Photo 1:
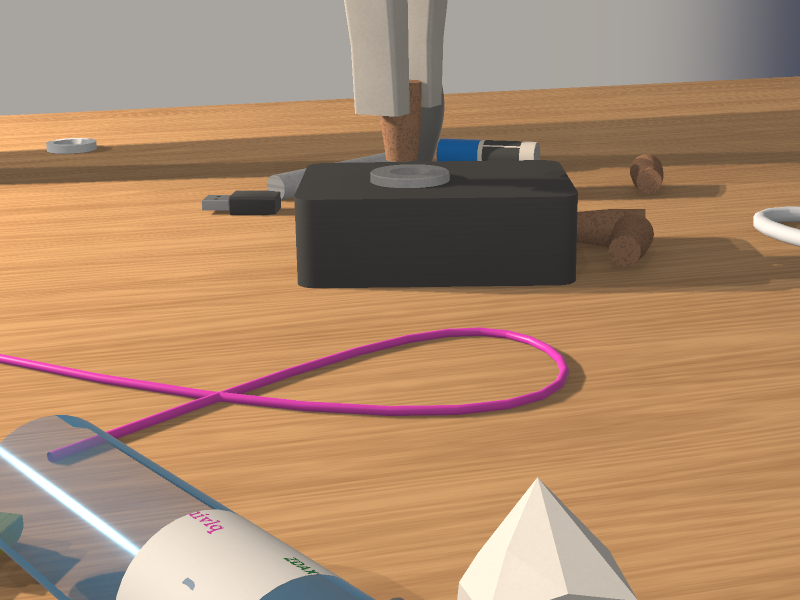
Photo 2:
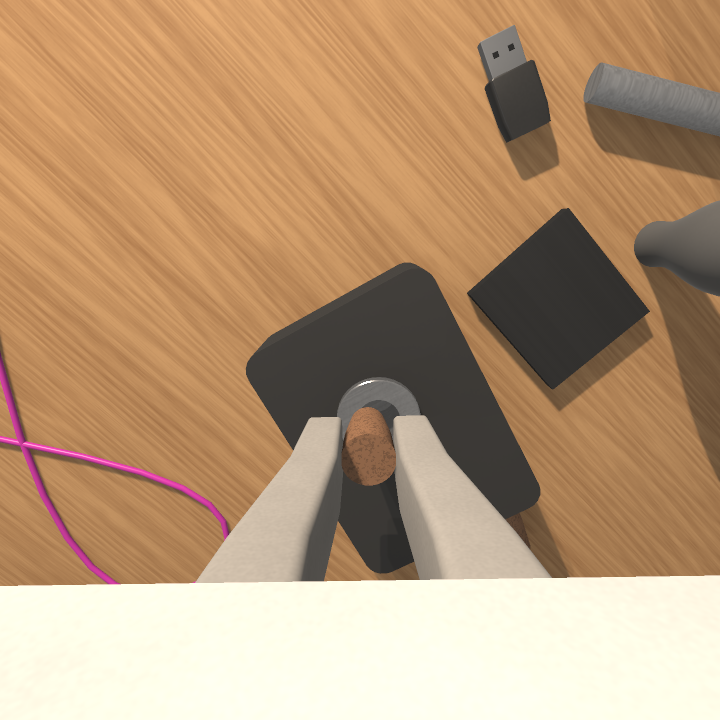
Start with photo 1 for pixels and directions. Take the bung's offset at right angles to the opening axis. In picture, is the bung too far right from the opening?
No
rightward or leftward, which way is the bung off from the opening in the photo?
leftward
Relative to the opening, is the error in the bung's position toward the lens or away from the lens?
Toward the lens
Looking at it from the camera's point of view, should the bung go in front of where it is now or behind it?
behind
